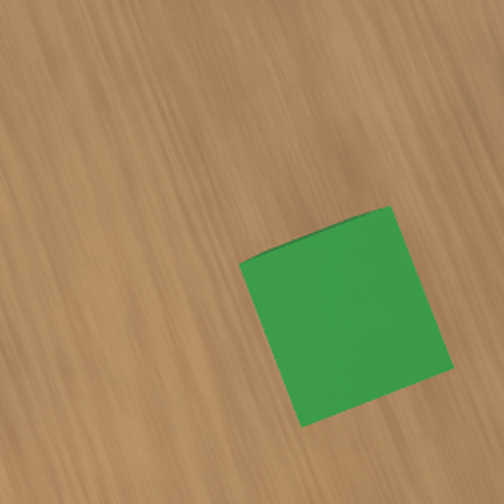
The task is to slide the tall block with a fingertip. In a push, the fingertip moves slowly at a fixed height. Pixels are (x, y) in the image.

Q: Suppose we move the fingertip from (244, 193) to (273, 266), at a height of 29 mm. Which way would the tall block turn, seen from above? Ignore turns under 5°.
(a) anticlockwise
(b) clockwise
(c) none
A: a
